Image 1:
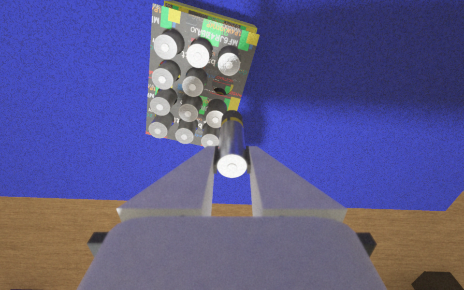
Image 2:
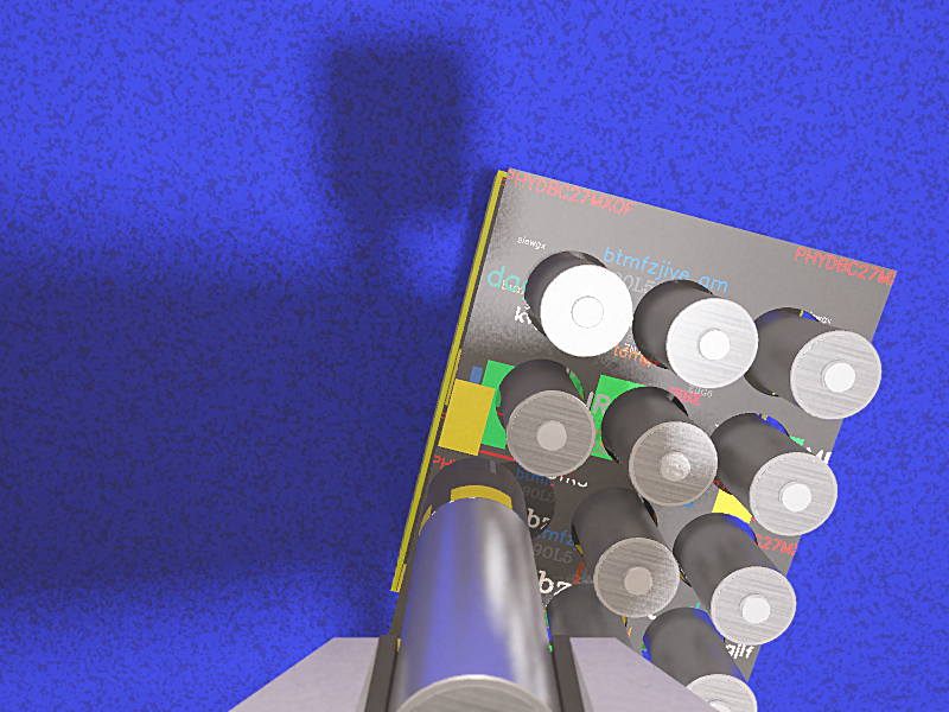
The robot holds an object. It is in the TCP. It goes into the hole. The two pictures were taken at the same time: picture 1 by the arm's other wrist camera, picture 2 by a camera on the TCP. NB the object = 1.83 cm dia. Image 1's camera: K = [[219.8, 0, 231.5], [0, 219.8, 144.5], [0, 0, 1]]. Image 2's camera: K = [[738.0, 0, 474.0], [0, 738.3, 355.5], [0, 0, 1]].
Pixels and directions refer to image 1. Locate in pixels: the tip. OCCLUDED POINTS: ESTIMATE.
[231, 119]

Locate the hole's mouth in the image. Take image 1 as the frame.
[222, 84]

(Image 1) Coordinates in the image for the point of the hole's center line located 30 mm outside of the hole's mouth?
[221, 95]

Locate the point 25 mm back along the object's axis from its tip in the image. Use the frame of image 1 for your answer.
[231, 134]

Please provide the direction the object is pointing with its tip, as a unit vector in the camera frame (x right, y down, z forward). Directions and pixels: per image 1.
[0.00, -0.55, 0.84]

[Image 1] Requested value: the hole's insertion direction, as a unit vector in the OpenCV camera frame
[0.00, -0.55, 0.84]

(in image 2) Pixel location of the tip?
[474, 504]

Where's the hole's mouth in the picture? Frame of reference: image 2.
[511, 503]

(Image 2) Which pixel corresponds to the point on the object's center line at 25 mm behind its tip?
[474, 568]

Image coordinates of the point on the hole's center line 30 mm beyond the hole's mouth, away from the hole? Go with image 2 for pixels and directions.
[519, 559]

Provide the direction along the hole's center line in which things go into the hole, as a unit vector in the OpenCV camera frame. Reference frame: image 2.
[0.00, -0.19, 0.98]

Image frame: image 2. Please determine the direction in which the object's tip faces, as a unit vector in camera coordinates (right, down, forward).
[0.00, -0.19, 0.98]

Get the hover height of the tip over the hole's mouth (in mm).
41.8 mm

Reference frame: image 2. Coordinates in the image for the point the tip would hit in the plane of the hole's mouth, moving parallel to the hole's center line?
[474, 437]

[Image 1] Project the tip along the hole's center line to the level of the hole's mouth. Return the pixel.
[231, 101]

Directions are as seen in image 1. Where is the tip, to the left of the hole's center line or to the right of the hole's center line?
Right

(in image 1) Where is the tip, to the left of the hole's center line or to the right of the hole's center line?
Right

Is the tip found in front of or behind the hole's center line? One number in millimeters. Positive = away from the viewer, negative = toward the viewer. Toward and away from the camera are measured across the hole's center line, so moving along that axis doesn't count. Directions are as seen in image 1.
16.2

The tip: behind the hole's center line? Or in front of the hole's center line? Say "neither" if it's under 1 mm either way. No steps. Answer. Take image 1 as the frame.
Behind
